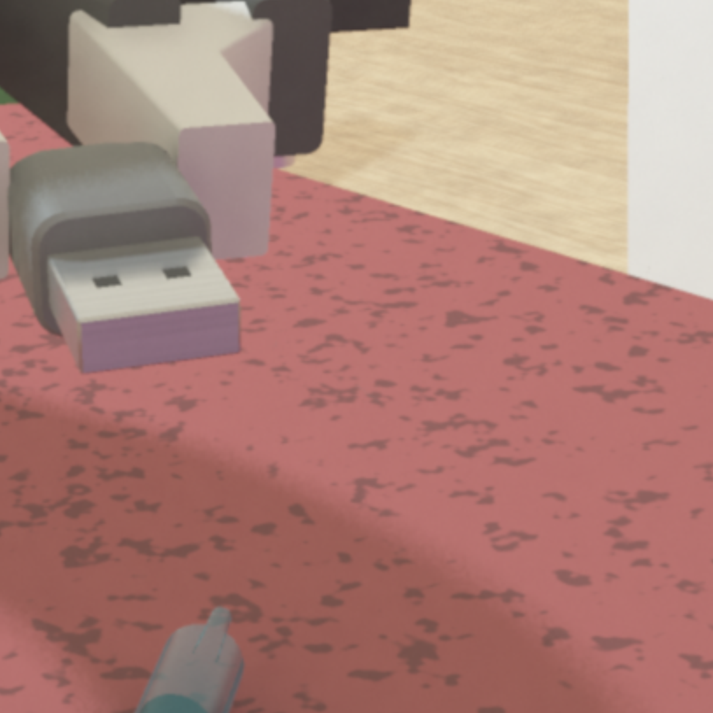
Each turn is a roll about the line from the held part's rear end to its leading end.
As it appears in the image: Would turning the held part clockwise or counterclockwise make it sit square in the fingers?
clockwise
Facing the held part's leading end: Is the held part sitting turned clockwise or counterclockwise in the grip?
counterclockwise
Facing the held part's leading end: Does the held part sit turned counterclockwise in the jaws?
yes
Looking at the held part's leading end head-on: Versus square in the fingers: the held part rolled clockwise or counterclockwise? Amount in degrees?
4° counterclockwise
